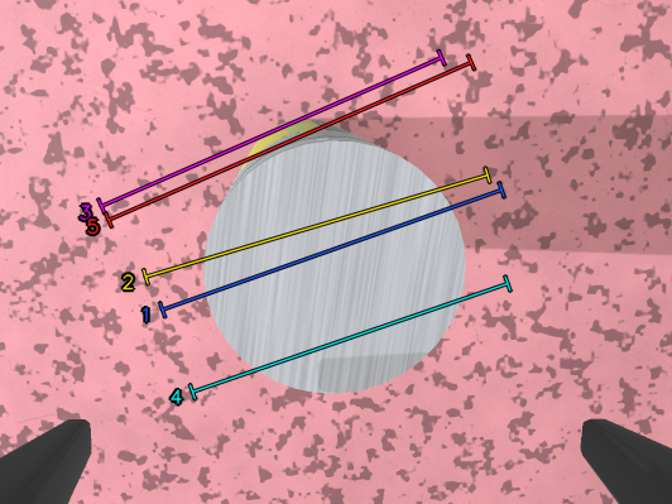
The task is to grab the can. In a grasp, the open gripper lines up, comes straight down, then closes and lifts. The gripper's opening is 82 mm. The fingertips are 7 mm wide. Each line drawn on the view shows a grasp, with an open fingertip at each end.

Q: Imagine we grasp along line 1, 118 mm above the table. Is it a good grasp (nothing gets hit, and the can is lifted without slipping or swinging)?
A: Yes.
